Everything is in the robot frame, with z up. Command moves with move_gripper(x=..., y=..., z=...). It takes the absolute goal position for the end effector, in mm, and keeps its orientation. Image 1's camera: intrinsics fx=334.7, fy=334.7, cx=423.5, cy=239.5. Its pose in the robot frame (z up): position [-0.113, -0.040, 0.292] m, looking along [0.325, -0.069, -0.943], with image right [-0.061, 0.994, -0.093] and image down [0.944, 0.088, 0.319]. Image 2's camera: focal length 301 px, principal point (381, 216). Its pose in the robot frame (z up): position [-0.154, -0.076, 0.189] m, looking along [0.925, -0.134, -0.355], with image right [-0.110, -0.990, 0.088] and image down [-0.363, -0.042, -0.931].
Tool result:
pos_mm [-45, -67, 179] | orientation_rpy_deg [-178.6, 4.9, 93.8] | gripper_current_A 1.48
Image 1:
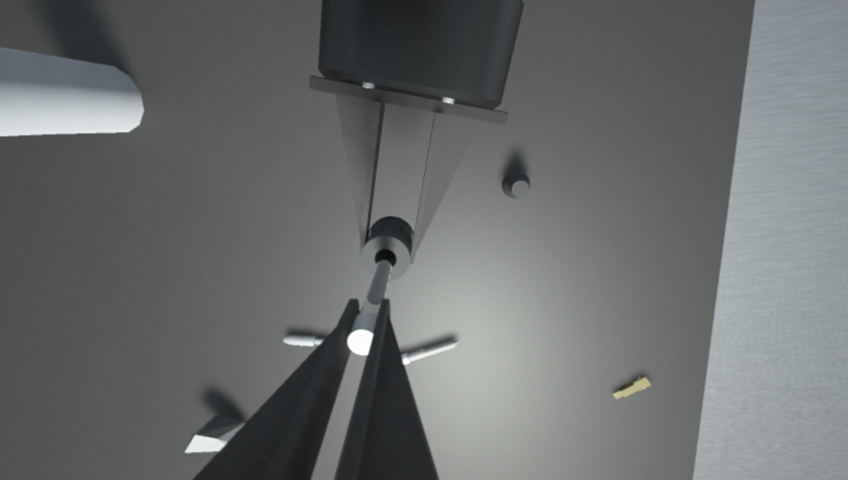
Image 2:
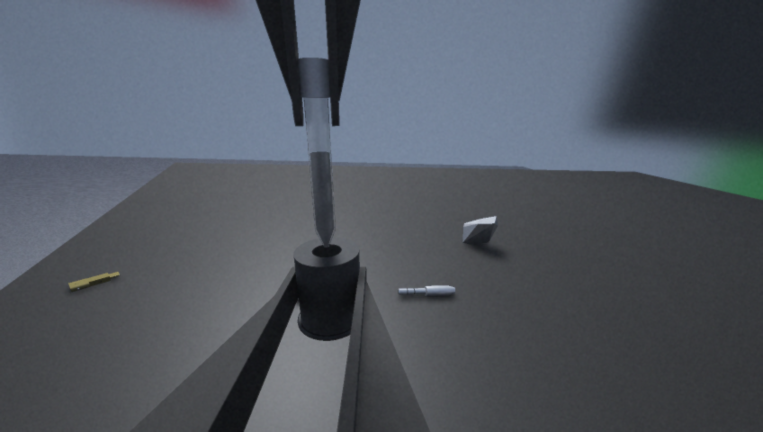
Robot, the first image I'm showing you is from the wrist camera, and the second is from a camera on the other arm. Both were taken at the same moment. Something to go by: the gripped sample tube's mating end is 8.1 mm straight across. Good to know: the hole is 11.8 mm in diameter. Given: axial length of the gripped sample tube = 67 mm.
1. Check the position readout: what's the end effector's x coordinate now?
-45
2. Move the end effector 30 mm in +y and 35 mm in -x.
move_gripper(x=-80, y=-37, z=179)
